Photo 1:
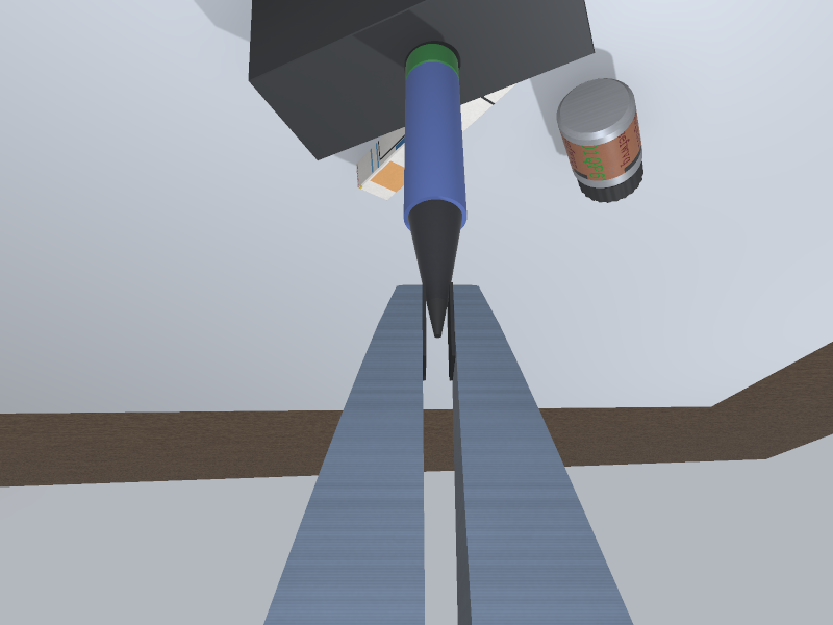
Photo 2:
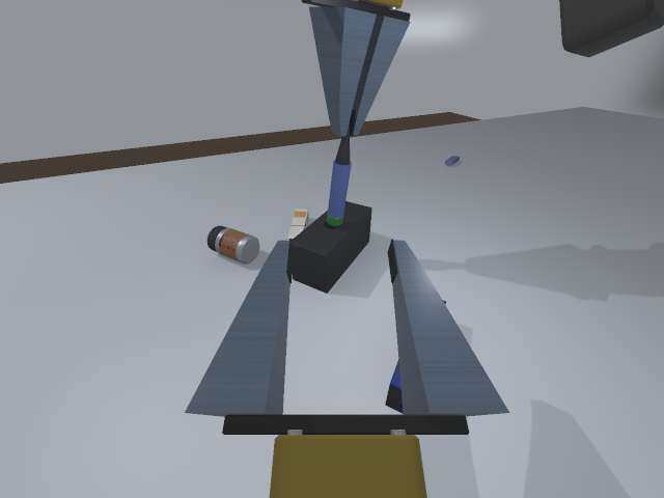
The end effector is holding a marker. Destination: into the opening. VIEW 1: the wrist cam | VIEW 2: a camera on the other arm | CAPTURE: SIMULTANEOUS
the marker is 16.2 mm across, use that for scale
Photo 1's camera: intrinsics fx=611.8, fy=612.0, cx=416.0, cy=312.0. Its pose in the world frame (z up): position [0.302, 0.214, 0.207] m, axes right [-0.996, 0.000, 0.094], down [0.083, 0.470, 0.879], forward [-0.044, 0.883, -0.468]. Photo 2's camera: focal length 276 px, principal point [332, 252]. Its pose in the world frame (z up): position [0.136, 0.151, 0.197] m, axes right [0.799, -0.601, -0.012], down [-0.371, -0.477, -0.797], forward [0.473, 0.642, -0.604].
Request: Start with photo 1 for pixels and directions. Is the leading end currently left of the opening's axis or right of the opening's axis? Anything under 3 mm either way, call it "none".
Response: none
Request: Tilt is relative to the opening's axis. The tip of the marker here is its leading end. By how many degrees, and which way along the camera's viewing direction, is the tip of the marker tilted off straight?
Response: 5° away from the camera
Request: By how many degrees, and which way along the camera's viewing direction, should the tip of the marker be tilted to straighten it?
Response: 5° toward the camera
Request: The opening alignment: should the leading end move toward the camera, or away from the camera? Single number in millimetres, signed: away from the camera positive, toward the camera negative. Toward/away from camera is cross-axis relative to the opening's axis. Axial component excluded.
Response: 3.3
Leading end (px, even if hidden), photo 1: [431, 65]
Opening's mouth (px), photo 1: [432, 65]
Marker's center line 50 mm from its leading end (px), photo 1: [434, 183]
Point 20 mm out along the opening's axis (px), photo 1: [439, 111]
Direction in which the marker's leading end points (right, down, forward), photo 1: [0.00, -0.84, 0.54]
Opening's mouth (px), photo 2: [332, 224]
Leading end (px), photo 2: [334, 222]
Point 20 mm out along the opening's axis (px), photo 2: [331, 207]
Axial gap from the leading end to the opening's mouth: 3.8 mm
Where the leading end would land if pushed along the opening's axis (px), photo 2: [334, 225]
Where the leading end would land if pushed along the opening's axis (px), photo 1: [430, 56]
